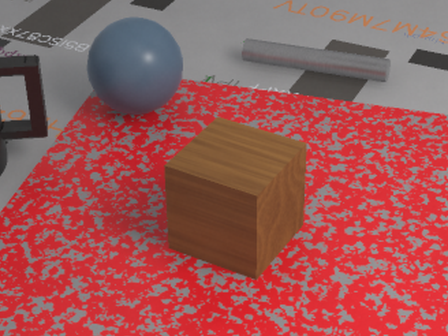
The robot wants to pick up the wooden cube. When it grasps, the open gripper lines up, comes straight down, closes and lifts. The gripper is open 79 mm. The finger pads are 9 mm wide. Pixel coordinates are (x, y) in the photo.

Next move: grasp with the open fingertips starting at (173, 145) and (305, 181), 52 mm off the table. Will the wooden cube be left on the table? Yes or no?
No
